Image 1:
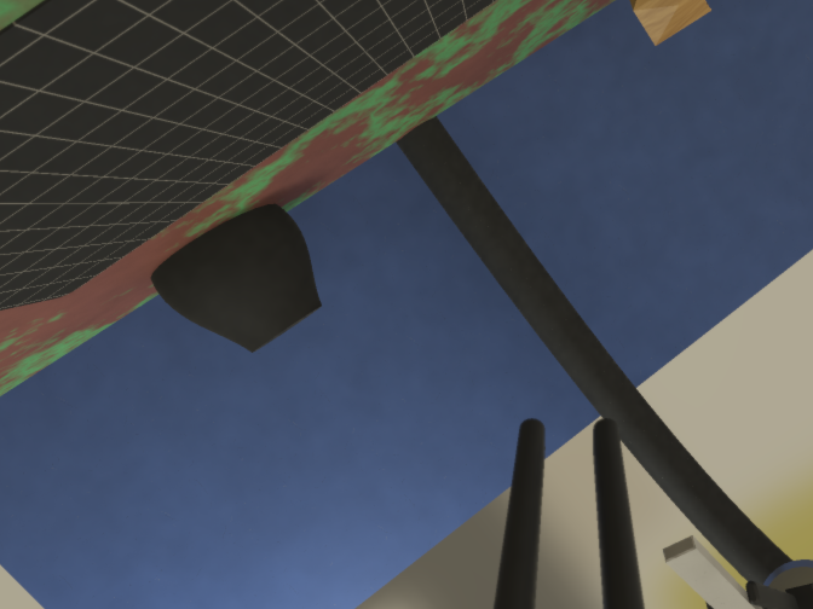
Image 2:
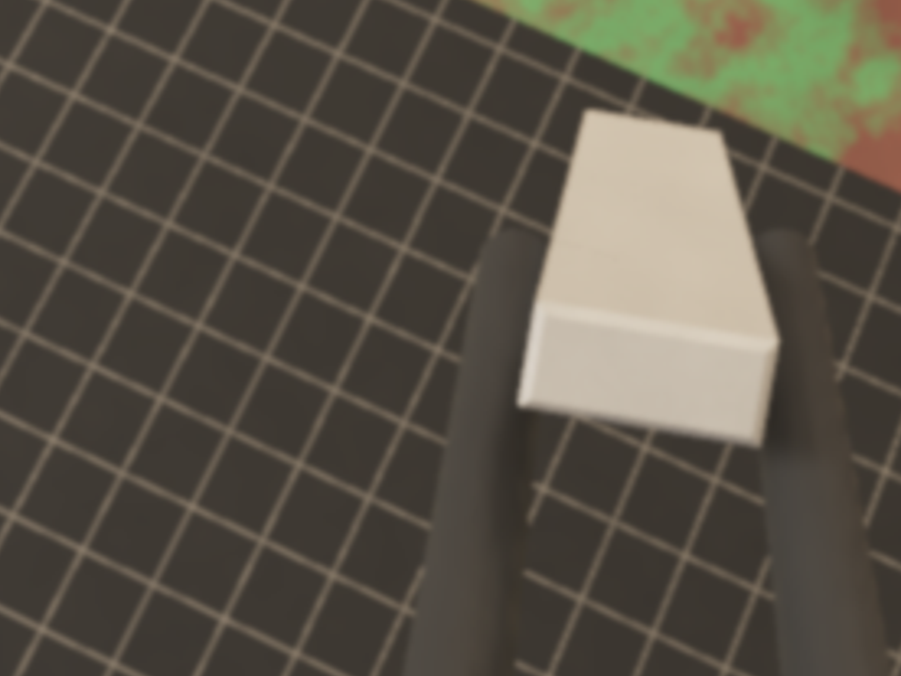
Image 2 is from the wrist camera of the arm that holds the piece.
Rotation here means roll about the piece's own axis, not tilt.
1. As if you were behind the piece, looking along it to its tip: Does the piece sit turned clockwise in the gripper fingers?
yes

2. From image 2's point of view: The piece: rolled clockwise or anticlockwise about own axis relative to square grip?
clockwise
